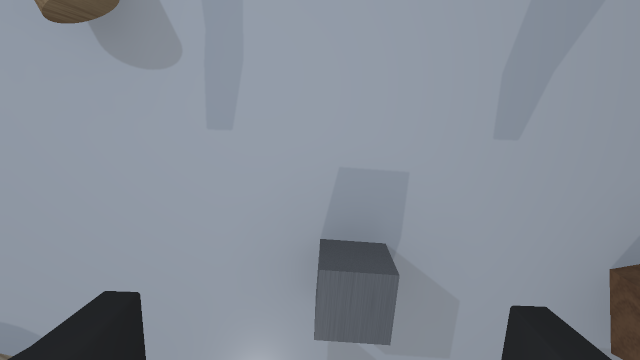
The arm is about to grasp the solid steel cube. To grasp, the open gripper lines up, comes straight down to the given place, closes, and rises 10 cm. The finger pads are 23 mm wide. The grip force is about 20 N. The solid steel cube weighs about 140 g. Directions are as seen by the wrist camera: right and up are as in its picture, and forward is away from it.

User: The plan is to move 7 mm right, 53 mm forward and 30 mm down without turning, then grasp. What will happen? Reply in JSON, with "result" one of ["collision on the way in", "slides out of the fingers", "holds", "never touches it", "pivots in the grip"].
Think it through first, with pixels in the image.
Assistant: Open fingertips: [227, 348] and [452, 356]
Their height above the table: 7 mm
Way in: clear.
Between the pads: nothing. They close 8 mm to the side of it.
Answer: {"result": "never touches it"}

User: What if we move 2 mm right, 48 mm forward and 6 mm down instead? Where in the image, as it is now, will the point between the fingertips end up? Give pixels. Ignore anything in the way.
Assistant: [328, 299]
